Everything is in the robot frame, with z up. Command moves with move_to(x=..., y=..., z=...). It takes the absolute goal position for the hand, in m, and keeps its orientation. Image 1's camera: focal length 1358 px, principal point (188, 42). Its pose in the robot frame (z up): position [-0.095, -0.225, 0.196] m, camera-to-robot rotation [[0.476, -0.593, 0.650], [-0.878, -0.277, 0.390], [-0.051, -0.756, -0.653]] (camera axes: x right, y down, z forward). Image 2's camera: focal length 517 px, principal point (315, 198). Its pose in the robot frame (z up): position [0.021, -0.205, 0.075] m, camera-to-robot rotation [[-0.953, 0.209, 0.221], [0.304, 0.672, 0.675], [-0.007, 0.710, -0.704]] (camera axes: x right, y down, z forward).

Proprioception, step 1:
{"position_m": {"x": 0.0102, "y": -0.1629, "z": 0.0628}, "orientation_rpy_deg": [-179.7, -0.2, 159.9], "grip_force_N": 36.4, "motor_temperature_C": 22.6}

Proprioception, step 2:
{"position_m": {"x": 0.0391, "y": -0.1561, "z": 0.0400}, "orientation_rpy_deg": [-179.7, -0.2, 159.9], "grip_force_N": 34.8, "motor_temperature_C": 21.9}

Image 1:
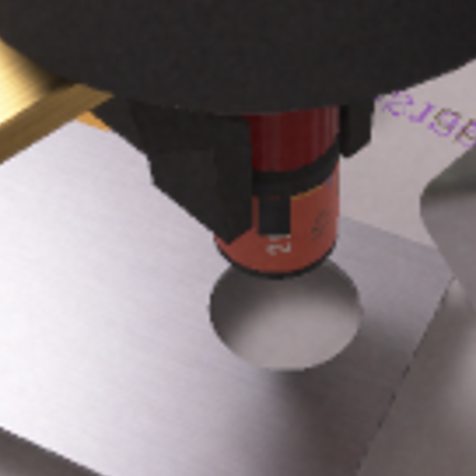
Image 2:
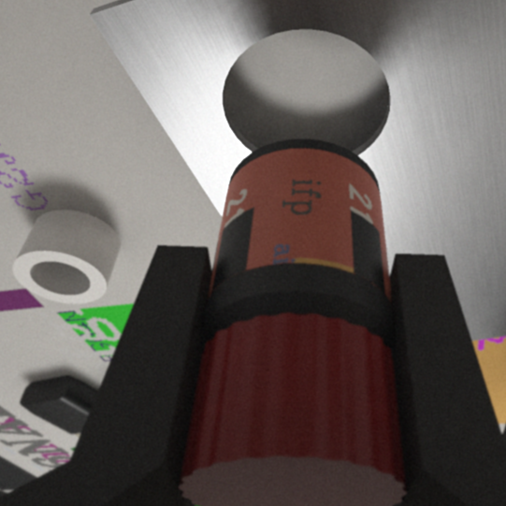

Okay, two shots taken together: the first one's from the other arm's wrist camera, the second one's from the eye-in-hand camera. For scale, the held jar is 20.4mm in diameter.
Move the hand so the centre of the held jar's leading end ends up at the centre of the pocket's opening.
move_to(x=0.0385, y=-0.1580, z=0.0242)
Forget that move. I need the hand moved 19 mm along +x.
move_to(x=0.0581, y=-0.1561, z=0.0400)
